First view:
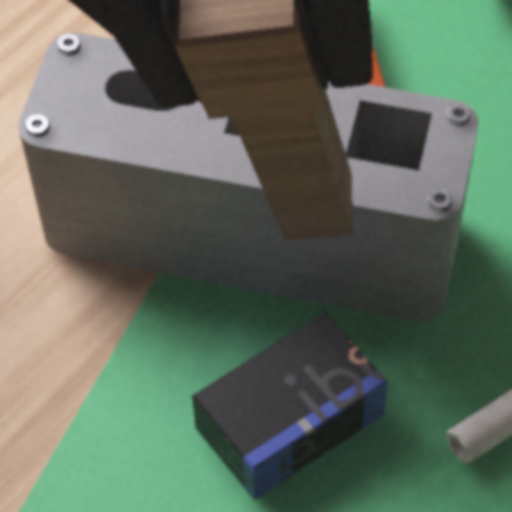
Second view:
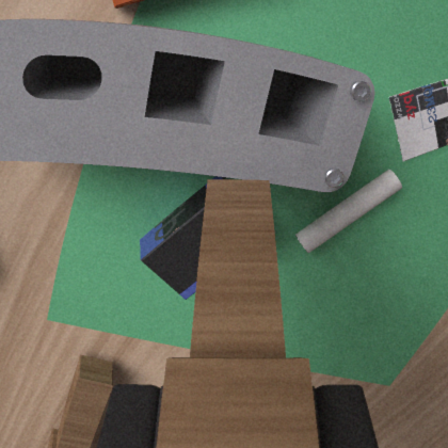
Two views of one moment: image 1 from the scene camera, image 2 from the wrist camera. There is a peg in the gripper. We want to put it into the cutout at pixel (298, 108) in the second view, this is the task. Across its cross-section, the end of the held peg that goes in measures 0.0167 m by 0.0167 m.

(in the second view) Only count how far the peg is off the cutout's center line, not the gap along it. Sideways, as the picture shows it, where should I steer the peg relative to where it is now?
Further right
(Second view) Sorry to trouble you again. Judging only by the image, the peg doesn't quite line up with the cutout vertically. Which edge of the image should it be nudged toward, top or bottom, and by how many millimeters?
Top, 26.4 mm
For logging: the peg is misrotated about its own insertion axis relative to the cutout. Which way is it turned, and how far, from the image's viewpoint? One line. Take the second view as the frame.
counterclockwise 12.7 degrees
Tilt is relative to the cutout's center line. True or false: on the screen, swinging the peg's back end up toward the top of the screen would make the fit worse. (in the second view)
False
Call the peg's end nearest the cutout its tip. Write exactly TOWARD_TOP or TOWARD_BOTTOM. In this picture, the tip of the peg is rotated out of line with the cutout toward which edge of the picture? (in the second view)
TOWARD_TOP
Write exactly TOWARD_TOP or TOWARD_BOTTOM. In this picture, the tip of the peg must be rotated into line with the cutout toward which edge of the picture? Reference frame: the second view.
TOWARD_BOTTOM
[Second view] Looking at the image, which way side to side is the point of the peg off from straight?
Right
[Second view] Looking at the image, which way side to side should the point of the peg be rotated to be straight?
Left
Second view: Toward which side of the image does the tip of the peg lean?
Right
